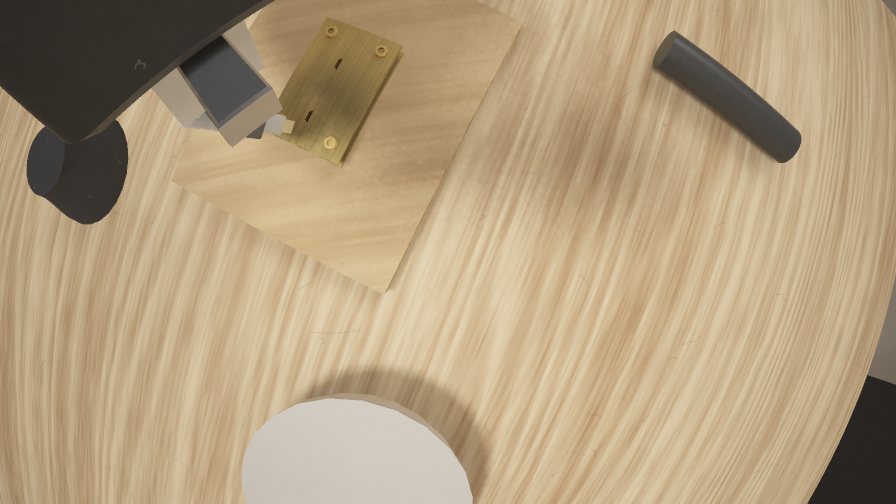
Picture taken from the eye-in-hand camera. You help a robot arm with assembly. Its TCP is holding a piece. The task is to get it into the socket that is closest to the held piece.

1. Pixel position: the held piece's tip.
(291, 127)

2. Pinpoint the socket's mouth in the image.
(308, 116)

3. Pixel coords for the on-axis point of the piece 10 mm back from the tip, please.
(272, 123)

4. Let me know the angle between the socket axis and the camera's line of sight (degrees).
24°

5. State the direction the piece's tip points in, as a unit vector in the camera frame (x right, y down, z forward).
[0.35, -0.12, 0.93]

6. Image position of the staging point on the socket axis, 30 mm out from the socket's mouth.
(279, 88)

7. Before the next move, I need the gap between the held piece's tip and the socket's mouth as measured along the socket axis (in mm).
5.7 mm

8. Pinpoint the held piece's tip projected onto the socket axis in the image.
(303, 111)

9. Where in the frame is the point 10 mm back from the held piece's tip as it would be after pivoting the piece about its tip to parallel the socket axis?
(281, 119)

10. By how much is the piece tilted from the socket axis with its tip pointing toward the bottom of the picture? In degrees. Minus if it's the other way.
-5

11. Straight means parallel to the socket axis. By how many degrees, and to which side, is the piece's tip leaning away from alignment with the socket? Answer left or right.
21 degrees, right

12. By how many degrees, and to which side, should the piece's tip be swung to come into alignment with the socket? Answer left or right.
21 degrees, left

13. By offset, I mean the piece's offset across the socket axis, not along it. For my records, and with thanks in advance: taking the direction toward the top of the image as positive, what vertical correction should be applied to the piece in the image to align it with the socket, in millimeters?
+5.3 mm

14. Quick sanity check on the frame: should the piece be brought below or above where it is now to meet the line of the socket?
Above
